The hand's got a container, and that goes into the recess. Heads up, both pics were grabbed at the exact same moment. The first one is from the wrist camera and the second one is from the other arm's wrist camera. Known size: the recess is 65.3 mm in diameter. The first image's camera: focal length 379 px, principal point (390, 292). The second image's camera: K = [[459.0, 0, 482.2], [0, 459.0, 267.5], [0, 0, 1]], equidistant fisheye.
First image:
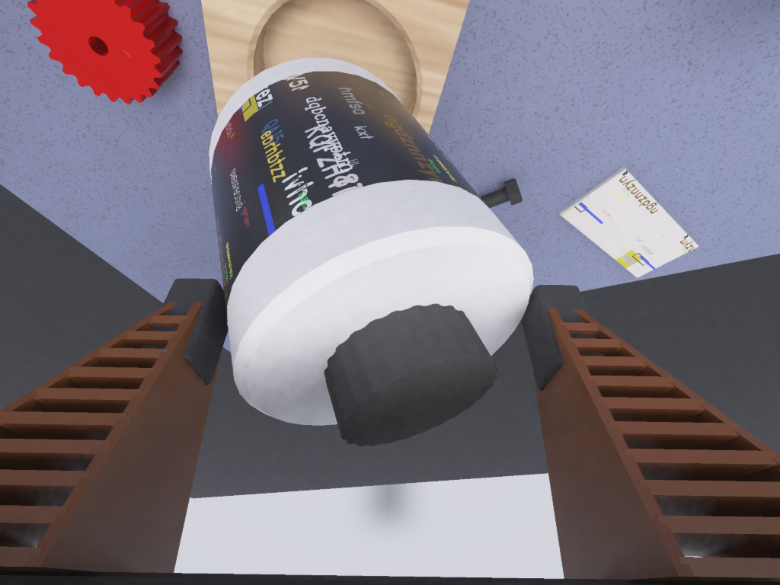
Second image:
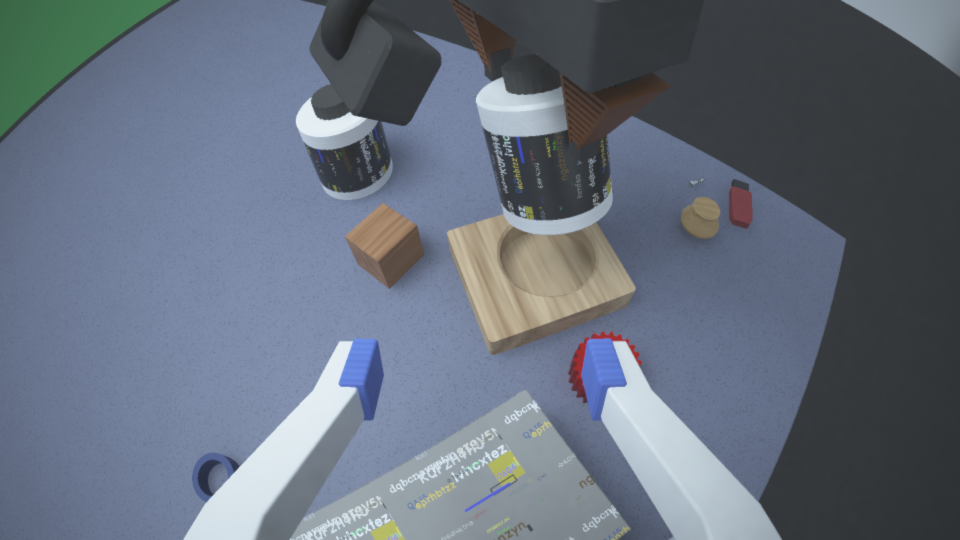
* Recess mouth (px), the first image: (336, 92)
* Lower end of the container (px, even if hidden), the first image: (318, 166)
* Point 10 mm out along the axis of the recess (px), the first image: (333, 104)
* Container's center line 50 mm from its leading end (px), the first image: (365, 274)
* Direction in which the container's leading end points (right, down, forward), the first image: [-0.34, -0.73, 0.59]
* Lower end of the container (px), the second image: (557, 204)
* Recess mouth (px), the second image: (548, 252)
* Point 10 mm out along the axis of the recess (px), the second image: (549, 243)
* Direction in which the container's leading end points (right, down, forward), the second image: [0.22, 0.75, 0.62]
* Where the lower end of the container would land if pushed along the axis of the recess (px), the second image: (551, 252)
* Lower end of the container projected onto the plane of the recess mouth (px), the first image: (334, 96)
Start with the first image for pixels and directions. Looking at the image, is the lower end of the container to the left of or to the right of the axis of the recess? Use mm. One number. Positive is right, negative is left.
-0.5
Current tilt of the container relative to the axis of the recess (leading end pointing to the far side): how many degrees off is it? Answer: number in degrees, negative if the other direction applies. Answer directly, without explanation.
7.2
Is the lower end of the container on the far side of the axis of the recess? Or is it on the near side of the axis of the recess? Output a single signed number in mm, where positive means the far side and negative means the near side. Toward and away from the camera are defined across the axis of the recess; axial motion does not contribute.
1.8
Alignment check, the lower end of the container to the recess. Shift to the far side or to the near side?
Near side
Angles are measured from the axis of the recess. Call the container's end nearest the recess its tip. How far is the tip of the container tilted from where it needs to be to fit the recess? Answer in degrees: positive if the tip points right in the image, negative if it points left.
-19.4°
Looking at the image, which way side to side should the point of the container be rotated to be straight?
Right
